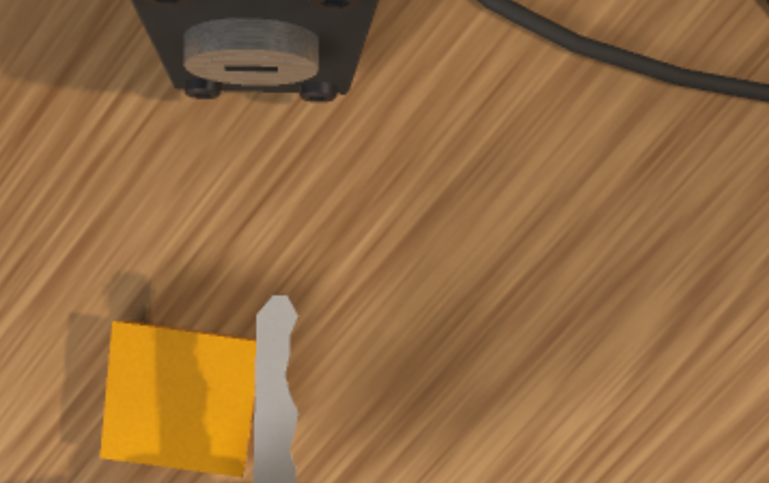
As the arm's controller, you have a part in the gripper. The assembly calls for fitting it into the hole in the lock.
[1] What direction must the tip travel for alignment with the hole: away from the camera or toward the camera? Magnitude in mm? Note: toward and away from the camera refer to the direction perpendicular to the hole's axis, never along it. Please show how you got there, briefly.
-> Tip at (280, 295), hole at (251, 68)
Gap along the axis ≈ 30.1 mm
Pushed straight in, it lands at (286, 77)
Its miss has a component of 8.1 px away from the camera
Scale that way ≈ 1.87 px/mm
Offset = 8.1 / 1.87 = 4.3 mm
Answer: Toward, 4.3 mm
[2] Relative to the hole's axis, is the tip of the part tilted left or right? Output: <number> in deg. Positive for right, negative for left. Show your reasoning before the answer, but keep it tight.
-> Tip at (280, 295)
20 mm back along its center line: (276, 425)
If it were straight, that would be at (276, 426)
The difference has a component of 0.4 px right
At about 6.33 px/mm, that's 0.4 / 6.33 = 0.1 mm
Its rear end leans asin(0.1 / 20) = 0° that way
Answer: 0
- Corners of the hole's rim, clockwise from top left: (223, 64), (278, 66), (278, 72), (225, 70)
